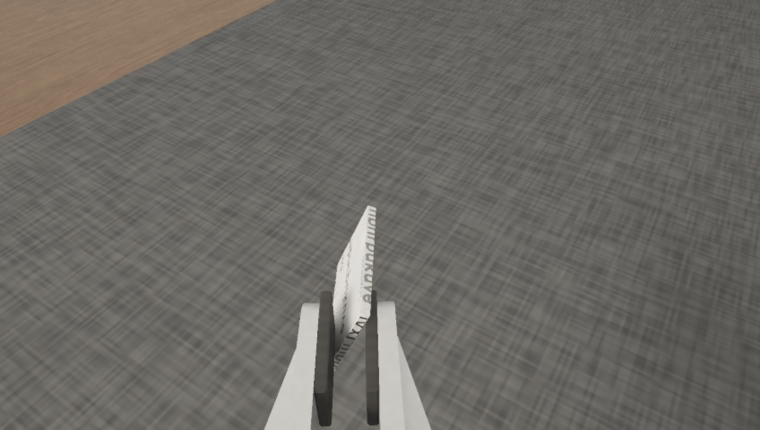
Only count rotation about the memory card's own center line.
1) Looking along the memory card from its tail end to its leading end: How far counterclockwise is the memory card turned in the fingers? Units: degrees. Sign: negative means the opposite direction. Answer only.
-21
